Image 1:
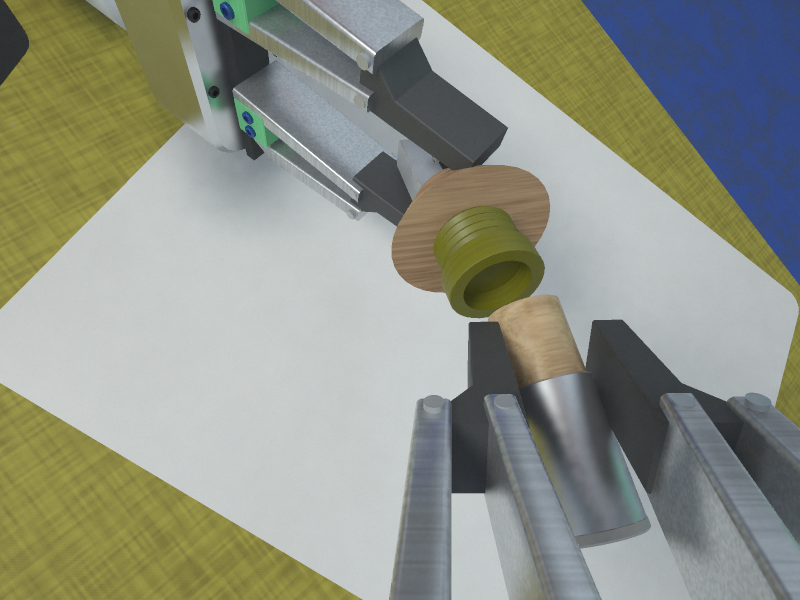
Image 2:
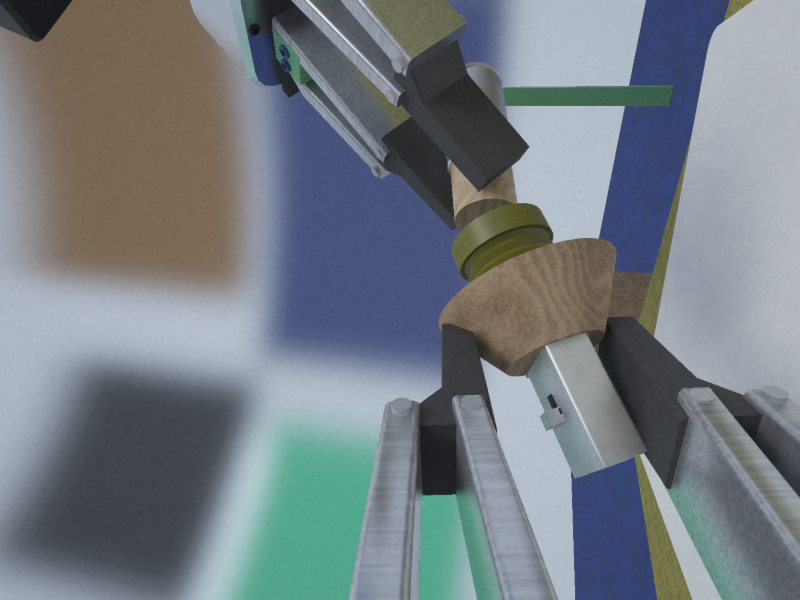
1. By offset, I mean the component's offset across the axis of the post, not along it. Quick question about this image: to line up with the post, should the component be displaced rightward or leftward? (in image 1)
It should be displaced rightward.
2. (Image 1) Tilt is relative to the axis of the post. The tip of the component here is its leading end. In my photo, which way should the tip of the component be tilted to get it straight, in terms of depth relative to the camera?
Away from the camera
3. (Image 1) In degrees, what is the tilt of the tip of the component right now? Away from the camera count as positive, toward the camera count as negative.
-14°
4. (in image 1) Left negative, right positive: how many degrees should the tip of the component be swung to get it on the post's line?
-8°
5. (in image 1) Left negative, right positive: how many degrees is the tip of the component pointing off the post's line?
8°
